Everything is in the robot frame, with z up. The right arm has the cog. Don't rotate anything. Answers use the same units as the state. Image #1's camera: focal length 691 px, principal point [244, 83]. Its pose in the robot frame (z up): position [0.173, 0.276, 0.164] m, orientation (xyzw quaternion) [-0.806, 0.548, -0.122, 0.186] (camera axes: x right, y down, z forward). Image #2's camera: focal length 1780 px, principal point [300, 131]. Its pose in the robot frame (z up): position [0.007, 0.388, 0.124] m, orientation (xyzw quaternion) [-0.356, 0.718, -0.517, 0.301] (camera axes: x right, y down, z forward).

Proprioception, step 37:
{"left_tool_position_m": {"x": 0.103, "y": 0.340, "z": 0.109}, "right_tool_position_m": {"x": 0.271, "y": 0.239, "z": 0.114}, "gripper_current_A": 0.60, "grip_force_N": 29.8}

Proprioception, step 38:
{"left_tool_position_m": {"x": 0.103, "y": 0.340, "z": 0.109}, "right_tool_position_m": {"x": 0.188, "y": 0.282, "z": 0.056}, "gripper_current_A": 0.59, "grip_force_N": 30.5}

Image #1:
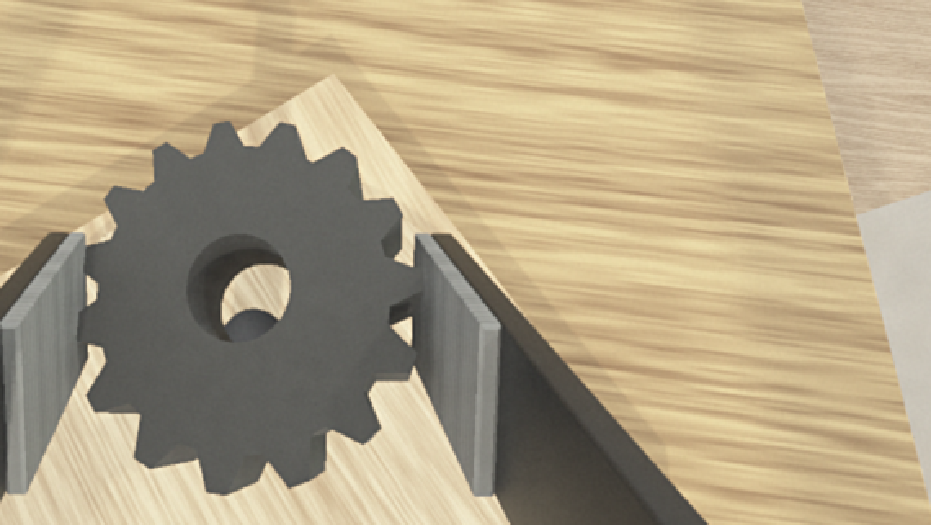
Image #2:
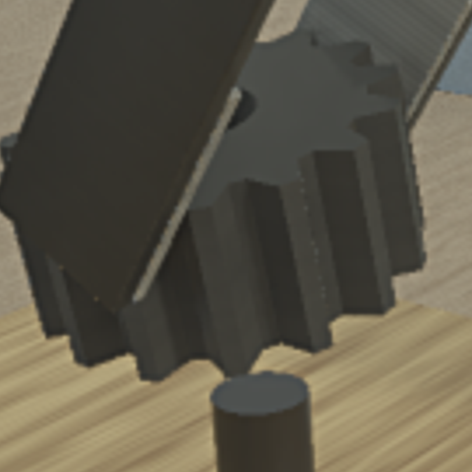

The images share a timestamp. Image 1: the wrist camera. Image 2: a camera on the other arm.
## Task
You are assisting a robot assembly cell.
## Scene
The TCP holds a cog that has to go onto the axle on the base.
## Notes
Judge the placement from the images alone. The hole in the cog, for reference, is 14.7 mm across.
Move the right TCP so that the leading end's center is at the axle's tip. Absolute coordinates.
{"x": 0.183, "y": 0.282, "z": 0.040}
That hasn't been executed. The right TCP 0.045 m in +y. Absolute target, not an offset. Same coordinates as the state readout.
{"x": 0.188, "y": 0.327, "z": 0.056}
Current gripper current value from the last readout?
0.59 A
